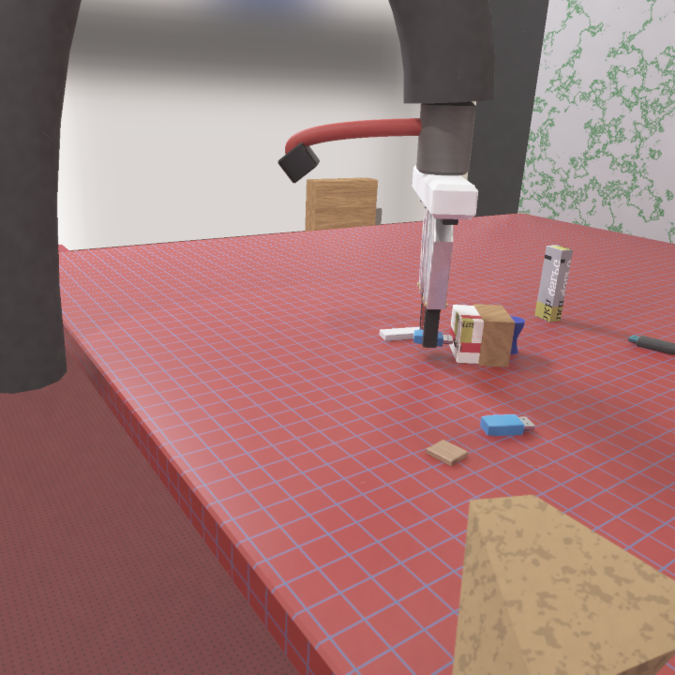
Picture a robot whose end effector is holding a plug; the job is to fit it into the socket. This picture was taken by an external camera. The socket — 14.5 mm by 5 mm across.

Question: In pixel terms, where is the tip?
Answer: [452, 340]
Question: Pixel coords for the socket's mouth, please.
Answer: [454, 343]
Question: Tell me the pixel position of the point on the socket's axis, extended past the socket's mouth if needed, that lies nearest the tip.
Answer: [451, 343]
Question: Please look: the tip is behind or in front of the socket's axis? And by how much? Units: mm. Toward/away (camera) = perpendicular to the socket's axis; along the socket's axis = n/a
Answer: Can't tell exactly from this view: somewhere between 17.0 mm in front and 3.0 mm behind. A closer look or another angle would help.
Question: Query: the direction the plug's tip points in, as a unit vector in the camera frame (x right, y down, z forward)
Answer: [0.99, 0.11, -0.09]
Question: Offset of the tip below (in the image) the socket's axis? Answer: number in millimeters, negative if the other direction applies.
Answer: -3.0
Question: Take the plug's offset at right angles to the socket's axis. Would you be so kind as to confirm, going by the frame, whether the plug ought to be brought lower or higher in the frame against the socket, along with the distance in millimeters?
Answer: Lower, 3.0 mm
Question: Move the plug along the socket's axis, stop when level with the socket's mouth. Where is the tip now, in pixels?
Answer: [455, 340]
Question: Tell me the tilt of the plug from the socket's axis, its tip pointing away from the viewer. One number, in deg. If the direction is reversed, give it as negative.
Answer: -5.1
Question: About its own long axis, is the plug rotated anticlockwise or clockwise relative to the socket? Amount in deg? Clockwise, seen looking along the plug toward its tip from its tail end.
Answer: Can't tell exactly from this view: probably between 17.0° clockwise and 15.0° anticlockwise. A closer look or another angle would help.
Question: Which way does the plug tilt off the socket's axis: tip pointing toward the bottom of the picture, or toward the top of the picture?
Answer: Down
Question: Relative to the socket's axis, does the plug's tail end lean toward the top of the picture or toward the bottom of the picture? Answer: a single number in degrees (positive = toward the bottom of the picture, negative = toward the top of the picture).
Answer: -3.8
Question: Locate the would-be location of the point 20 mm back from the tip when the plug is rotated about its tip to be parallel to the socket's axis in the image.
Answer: [431, 339]
